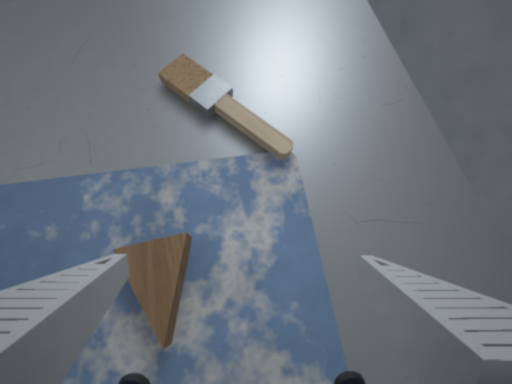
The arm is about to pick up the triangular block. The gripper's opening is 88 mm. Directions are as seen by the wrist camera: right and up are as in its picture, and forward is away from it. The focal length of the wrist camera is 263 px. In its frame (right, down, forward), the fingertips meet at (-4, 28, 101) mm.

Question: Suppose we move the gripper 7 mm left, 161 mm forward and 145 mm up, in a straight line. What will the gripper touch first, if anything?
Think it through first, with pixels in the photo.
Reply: Path of the gripper's tip: (245, 265) to (245, 74)
Height above the table: 122 mm to 22 mm
Nothing is in the way.
Answer: Nothing
